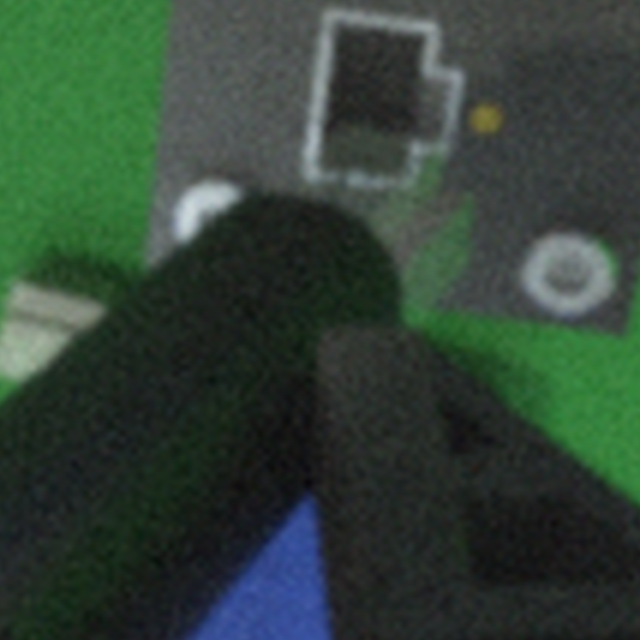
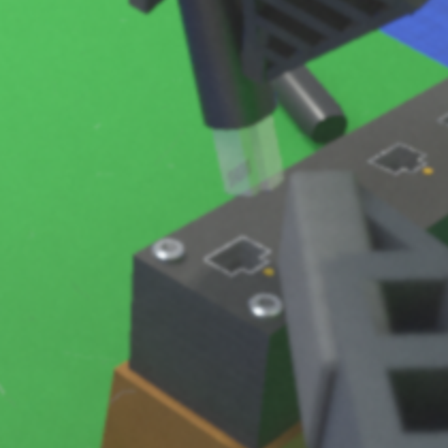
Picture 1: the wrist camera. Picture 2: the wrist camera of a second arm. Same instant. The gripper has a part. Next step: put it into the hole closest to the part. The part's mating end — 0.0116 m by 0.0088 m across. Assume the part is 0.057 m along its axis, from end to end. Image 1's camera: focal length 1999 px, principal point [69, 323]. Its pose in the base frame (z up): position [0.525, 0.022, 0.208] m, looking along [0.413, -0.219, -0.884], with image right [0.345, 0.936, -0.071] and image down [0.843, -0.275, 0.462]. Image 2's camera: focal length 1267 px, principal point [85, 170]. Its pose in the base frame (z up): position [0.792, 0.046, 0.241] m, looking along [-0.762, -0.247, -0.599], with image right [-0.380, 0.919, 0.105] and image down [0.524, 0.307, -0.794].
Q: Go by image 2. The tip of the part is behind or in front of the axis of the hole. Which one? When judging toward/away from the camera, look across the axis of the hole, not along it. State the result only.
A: In front

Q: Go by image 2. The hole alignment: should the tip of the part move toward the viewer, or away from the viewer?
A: Away

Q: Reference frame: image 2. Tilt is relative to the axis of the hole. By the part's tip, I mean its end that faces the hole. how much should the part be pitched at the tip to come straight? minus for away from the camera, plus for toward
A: -8°

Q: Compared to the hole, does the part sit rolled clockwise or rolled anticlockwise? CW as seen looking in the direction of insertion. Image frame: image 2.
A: Anticlockwise

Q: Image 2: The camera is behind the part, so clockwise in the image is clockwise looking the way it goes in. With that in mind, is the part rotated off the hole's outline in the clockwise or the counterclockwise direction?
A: It's rotated off in the counterclockwise direction.

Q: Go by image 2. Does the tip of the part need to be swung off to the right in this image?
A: No.

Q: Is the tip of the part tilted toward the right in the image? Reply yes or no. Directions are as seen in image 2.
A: yes

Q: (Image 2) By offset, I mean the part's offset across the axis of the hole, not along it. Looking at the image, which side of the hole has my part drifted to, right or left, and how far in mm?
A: Right, 2.3 mm

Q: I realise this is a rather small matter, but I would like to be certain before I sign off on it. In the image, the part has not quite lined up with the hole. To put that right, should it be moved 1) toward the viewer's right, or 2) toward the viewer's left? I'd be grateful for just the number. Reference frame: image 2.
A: 2
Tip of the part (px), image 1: [392, 212]
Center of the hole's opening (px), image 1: [370, 102]
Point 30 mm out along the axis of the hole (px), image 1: [334, 271]
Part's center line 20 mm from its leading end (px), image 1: [267, 341]
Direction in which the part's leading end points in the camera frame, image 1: [0.49, -0.42, 0.76]
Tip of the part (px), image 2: [254, 184]
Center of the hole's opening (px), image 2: [237, 255]
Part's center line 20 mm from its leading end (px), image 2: [236, 93]
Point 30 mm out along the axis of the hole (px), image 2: [248, 135]
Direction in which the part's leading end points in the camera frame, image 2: [0.23, 0.91, 0.34]
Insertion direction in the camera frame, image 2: [-0.01, 0.85, 0.52]
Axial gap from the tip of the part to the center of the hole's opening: 19.6 mm
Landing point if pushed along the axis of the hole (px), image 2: [247, 261]
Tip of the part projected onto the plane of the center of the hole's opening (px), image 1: [409, 108]
